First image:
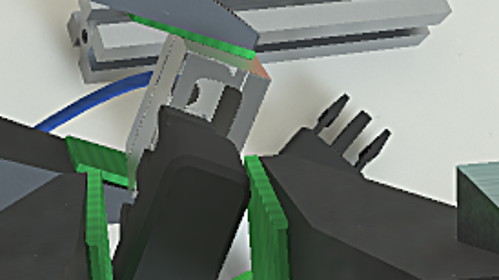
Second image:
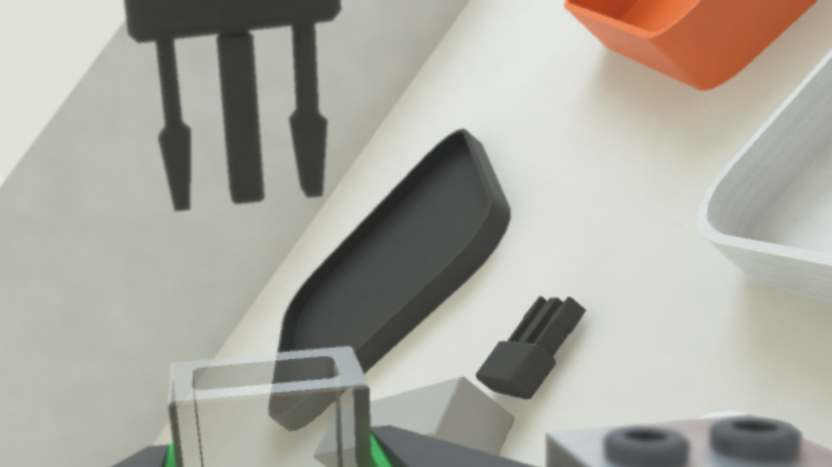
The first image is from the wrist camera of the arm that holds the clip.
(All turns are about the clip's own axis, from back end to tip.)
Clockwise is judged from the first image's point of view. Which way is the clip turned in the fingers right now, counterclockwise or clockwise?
clockwise

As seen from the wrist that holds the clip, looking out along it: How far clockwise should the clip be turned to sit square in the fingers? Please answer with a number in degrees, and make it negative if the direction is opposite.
-25

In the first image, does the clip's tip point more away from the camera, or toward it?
away

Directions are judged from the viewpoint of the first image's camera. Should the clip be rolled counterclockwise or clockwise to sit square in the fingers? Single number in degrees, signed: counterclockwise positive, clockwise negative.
25
